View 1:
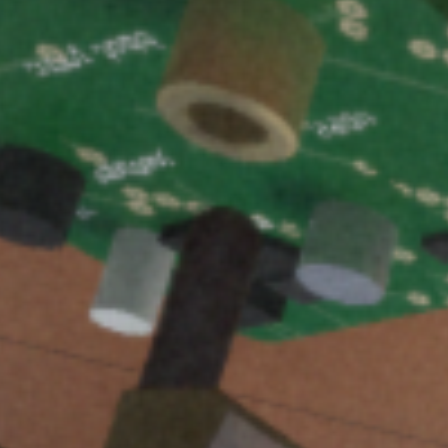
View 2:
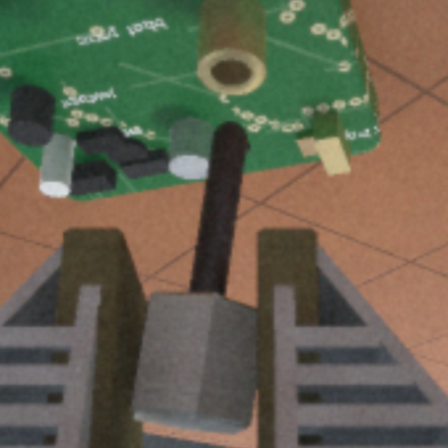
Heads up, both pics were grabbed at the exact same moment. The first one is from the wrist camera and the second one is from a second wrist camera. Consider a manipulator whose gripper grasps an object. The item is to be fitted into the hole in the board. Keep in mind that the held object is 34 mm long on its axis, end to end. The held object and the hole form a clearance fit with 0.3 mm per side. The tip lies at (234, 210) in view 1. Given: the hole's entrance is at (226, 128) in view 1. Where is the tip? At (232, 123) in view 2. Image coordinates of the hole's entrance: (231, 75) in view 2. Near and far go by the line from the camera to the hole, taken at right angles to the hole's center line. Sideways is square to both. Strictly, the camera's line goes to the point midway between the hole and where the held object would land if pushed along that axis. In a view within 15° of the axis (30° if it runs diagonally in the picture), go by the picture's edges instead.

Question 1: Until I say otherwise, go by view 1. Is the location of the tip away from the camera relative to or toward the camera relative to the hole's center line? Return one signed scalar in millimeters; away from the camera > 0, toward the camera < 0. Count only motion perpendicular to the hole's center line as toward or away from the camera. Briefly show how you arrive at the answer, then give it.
View 1: tip at (234, 210), hole at (226, 128)
View 2: tip at (232, 123), hole at (231, 75)
Let g be the gap along the axis, d the offset away from view 1's camera, and s the offset to the right in view 1
s ≈ 1.6 mm
In view 1 it looks 4.9 mm out along the axis: 0.86 g + 0.52 d = 4.9
In view 2 it looks 0.2 mm across the axis (right is positive): -0.62 d + 0.79 s = 0.2
Solving: g = 4.7 mm, d = 1.7 mm
=> +1.7
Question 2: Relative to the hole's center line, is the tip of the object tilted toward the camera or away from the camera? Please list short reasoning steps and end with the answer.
If it were straight, the object would be seen about 61° from end-on
It's seen about 72° from end-on
Its back end leans 72 - 61 = 11° away from the camera, so its tip points toward the camera
=> Toward
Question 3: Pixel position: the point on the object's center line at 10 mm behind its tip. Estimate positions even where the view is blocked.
(190, 349)
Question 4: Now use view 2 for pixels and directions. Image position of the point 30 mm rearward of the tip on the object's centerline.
(193, 383)
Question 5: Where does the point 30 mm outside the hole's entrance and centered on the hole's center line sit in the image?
(227, 324)
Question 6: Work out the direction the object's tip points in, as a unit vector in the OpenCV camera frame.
[0.13, -0.97, 0.22]
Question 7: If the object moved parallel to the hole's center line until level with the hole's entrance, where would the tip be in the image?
(233, 89)
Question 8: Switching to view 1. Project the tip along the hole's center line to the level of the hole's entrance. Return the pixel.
(252, 151)
